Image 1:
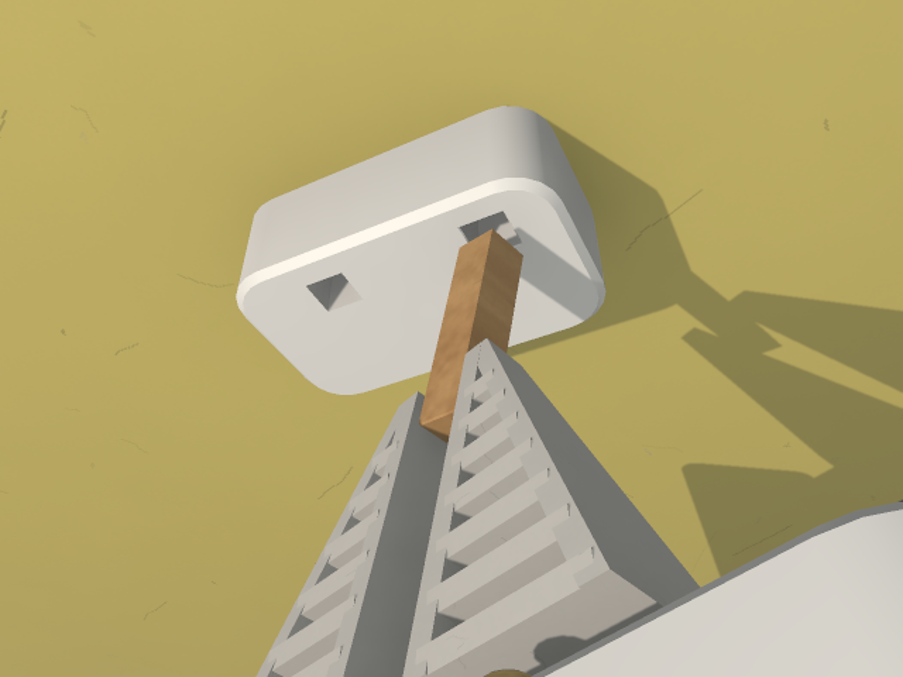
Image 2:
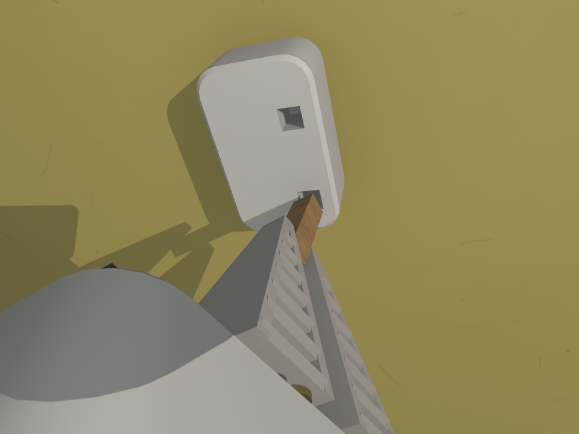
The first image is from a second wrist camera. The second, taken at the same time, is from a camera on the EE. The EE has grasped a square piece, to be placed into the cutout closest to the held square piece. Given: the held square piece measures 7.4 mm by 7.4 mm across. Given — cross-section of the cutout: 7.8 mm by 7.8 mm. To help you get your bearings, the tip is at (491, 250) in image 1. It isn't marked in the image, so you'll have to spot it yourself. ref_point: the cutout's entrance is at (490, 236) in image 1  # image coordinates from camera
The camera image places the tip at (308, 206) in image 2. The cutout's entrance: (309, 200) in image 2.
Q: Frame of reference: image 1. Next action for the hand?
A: Tilt the square piece's tail end 10 degrees to the right and 3 degrees toward the viewer, pivoting on its tip. Turn it 19 degrees clockwise, as seen from its tail end. Then guide it straight in.
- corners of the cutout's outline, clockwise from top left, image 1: (459, 228), (503, 211), (521, 243), (479, 258)
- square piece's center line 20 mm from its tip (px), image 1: (472, 346)
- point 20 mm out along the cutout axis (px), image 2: (300, 236)
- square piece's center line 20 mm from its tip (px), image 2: (297, 233)
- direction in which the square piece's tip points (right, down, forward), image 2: [0.20, -0.42, 0.89]
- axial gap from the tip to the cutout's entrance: 3.5 mm
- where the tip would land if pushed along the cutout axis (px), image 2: (310, 200)
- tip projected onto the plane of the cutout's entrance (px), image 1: (490, 236)
